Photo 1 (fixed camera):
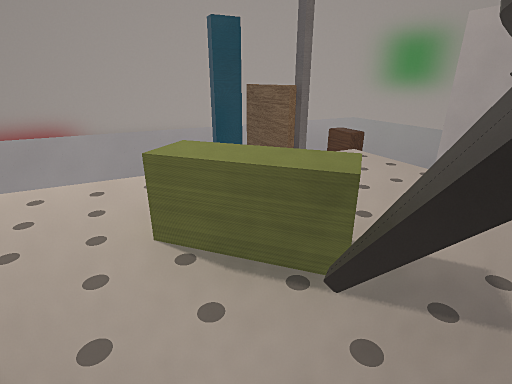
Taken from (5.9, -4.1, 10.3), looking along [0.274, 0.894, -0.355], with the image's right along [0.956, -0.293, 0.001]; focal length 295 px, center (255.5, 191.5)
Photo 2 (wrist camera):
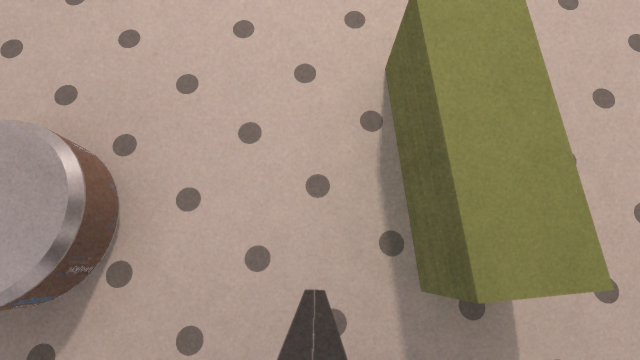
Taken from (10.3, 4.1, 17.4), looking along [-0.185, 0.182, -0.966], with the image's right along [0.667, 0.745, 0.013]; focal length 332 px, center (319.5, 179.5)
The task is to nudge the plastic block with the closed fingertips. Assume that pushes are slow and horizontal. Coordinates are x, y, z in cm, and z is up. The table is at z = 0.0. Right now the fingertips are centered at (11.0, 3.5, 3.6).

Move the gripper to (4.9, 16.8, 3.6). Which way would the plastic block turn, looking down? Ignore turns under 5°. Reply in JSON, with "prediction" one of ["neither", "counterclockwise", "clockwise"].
{"prediction": "clockwise"}
